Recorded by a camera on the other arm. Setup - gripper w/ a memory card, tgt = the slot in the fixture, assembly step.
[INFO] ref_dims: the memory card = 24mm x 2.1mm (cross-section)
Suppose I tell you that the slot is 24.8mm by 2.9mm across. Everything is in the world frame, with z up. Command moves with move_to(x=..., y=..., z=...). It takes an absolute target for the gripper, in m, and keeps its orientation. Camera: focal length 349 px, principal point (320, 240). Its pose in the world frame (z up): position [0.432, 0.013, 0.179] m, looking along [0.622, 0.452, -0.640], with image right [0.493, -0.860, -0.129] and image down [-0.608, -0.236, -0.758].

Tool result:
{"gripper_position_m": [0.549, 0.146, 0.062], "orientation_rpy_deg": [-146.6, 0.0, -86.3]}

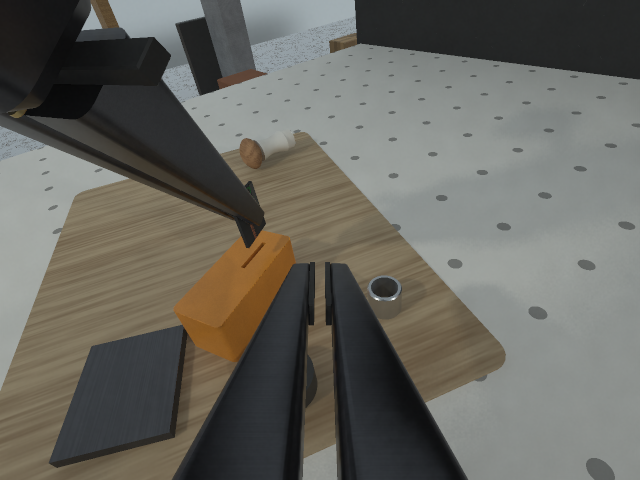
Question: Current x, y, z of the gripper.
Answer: [0.549, 0.146, 0.062]

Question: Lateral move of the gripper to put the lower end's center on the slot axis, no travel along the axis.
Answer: move_to(x=0.544, y=0.148, z=0.062)

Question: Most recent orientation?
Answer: [-146.6, 0.0, -86.3]
